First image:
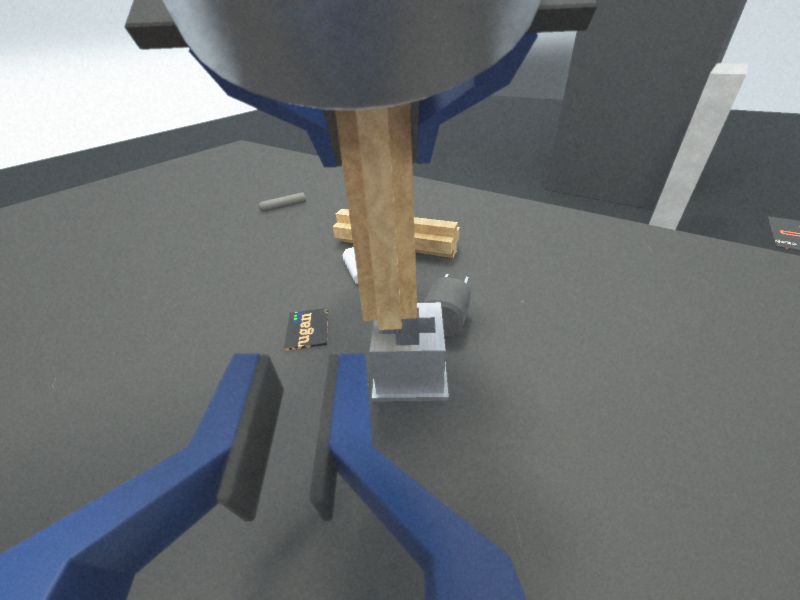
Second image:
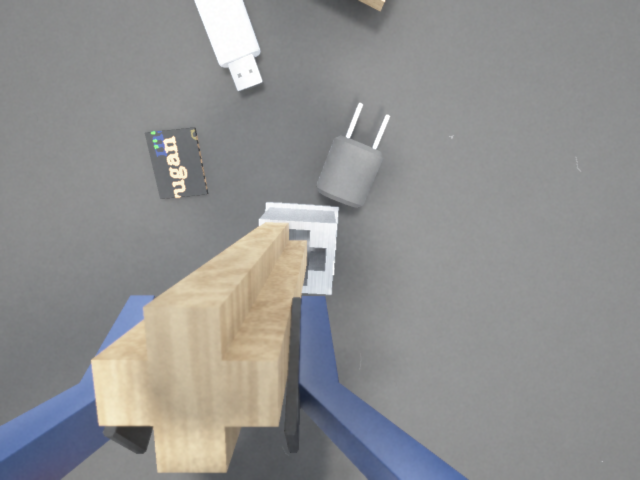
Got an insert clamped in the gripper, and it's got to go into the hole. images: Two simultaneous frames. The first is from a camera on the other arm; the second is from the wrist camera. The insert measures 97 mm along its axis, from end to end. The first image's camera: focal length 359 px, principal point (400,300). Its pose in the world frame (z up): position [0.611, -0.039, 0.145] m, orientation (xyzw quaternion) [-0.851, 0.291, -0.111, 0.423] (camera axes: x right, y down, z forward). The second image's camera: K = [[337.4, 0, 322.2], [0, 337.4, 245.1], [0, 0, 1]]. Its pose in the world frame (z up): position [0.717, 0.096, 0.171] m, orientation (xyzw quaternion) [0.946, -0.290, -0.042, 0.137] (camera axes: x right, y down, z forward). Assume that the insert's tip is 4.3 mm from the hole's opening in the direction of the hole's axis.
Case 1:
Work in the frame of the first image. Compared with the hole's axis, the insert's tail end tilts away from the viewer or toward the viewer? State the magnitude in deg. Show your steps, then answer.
If it were straight, the insert would be seen about 50° from end-on
It's seen about 56° from end-on
Its tail end leans 56 - 50 = 6° away from the viewer, so its tip points toward the viewer
Answer: Away, 6°
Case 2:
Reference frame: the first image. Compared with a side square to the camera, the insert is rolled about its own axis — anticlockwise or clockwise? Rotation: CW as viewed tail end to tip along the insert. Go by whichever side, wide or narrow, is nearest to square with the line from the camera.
Clockwise
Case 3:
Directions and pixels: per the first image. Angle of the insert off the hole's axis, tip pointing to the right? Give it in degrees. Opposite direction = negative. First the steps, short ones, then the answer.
Tip at (390,313)
50 mm back along its center line: (381,208)
If it were straight, that would be at (380,213)
The difference has a component of 1.0 px to the right
At about 2.58 px/mm, that's 1.0 / 2.58 = 0.4 mm
Its tail end leans asin(0.4 / 50) = 0° that way
Answer: 0
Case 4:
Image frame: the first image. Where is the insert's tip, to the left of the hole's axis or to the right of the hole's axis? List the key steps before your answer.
Tip at (390,313), hole at (407,325)
Gap along the axis ≈ 4.3 mm
Pushed straight in, it lands at (391,320)
Its miss has a component of 16.1 px to the left
Scale that way ≈ 2.13 px/mm
Offset = 16.1 / 2.13 = 7.6 mm
Answer: Left
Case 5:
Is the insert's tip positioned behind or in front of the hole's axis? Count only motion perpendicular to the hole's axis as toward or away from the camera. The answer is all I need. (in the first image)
Behind
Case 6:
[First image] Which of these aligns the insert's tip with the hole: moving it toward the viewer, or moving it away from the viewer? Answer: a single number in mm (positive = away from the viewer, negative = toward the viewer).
-4.4
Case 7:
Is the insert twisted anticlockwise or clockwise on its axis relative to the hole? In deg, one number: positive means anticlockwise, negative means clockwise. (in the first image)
3
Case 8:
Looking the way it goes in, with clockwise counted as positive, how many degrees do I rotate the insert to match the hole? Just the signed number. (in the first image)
+3
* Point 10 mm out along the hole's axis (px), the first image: (406,308)
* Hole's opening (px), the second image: (296,258)
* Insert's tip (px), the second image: (277,251)
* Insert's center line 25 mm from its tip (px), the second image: (268,266)
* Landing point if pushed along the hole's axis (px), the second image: (278,248)
